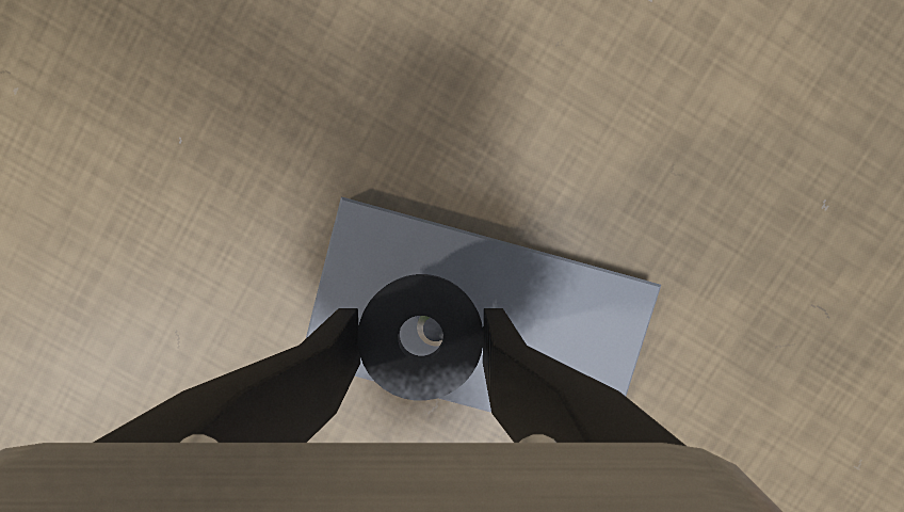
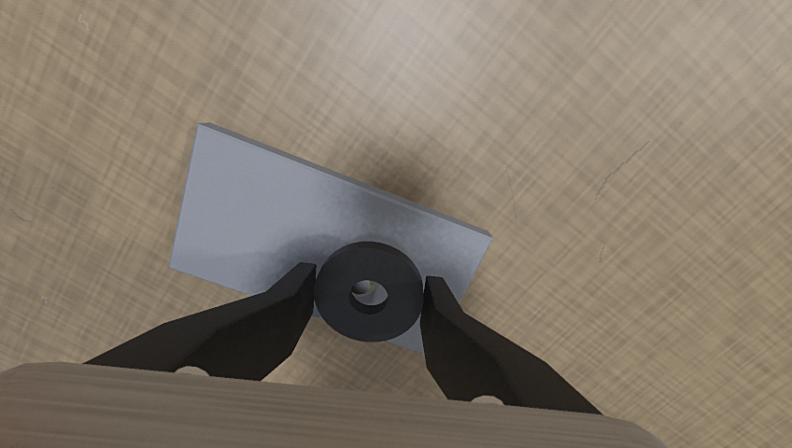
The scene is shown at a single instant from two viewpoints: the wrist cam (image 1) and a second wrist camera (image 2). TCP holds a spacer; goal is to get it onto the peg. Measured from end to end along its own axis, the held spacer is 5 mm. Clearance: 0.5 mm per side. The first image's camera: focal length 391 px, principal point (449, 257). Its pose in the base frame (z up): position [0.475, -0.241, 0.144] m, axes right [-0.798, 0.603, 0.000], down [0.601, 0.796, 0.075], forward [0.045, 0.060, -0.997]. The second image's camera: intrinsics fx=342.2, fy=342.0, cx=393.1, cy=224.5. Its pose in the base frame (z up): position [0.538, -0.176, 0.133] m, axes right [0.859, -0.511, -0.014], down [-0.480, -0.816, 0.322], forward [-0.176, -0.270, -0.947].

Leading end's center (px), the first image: (421, 334)
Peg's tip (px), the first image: (435, 329)
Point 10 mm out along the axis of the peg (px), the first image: (434, 338)
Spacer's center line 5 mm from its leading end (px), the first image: (420, 338)
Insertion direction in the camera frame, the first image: [0.00, -0.07, 1.00]
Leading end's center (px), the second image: (370, 289)
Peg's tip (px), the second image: (359, 284)
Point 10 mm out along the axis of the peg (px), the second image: (355, 299)
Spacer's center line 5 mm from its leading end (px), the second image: (368, 297)
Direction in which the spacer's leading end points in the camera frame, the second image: [0.05, -0.36, 0.93]
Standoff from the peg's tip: 3 mm
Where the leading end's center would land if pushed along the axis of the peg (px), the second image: (371, 284)
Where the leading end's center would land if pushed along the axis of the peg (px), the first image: (422, 331)
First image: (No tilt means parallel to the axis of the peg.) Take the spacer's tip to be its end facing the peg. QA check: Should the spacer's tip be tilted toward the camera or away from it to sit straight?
The tip should be tilted 3° toward the camera.
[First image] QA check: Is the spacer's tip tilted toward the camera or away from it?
The tip is tilted 3° away from the camera.
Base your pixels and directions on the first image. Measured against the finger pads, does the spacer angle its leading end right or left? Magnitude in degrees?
Left, 2°
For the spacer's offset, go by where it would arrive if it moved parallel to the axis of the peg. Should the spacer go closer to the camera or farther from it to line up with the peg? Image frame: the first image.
Closer
